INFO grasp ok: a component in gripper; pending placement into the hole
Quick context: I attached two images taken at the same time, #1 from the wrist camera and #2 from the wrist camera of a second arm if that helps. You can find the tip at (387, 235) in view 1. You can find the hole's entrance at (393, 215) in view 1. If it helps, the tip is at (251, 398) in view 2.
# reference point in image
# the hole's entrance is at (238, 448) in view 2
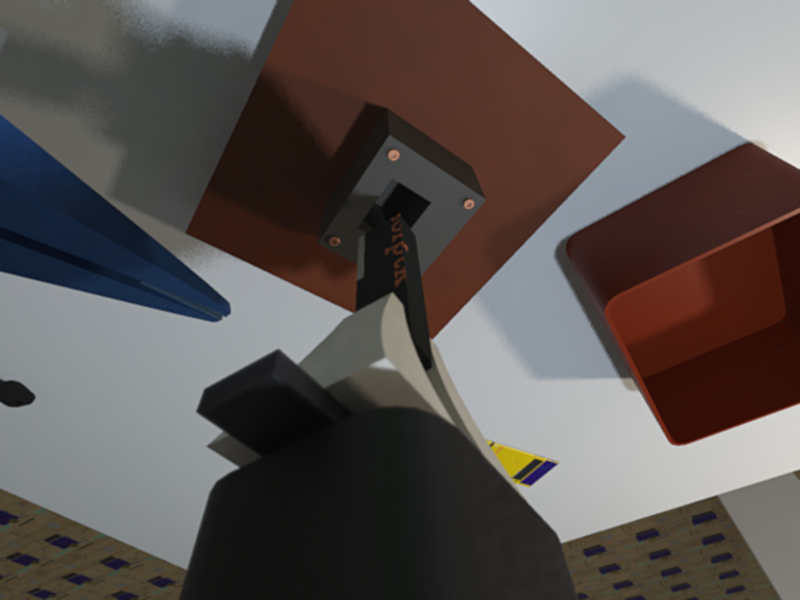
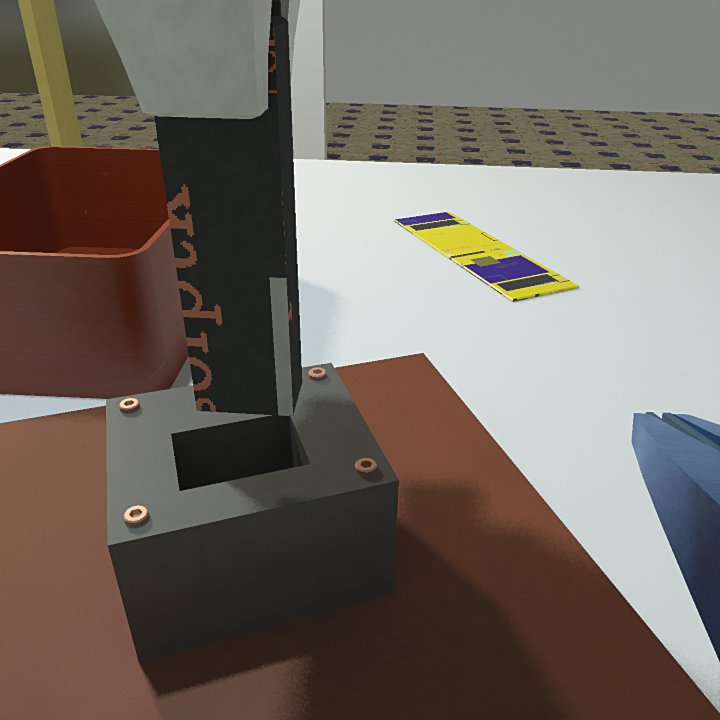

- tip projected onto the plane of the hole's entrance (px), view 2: (256, 449)
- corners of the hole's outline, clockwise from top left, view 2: (170, 433), (288, 412), (310, 464), (179, 491)
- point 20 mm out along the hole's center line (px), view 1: (395, 238)
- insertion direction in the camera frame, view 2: [-0.01, 0.85, 0.52]
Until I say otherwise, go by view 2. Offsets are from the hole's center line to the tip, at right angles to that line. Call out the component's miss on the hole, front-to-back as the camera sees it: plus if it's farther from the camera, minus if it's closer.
-1.1 mm
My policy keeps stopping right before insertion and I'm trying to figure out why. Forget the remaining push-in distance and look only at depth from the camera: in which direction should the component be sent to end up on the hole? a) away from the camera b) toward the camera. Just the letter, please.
a
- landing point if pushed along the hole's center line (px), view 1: (386, 219)
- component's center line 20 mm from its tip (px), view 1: (388, 262)
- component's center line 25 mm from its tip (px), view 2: (242, 292)
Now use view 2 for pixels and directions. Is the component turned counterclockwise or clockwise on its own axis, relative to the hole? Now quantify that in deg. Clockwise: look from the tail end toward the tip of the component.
23° clockwise
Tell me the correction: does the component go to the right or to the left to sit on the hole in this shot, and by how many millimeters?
To the left, 3.8 millimeters
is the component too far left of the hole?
no
